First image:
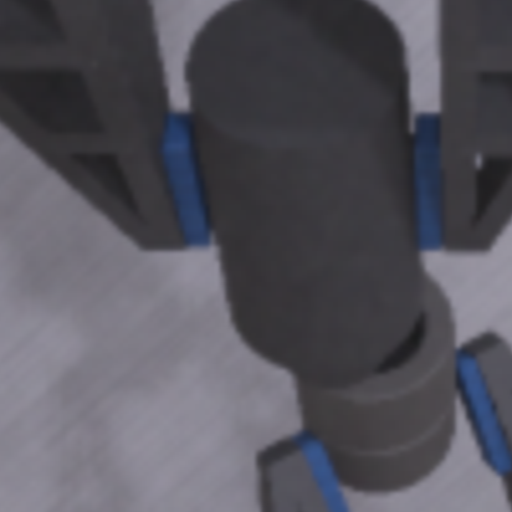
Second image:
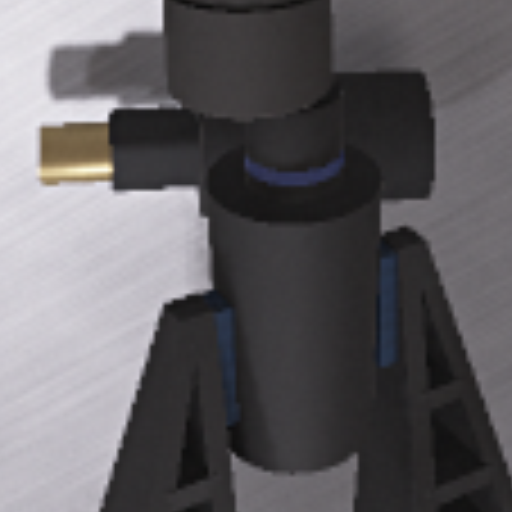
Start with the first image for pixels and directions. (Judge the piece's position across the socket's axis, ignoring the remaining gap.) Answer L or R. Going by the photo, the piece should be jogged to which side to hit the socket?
R
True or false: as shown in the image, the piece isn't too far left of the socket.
False
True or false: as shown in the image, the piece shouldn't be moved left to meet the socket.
True
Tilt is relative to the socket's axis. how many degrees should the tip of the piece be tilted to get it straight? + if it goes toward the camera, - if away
-1.8°
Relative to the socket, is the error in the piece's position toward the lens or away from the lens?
Toward the lens
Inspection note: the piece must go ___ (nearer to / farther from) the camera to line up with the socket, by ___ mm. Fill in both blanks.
Farther from, 2 mm
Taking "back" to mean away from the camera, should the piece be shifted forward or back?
back
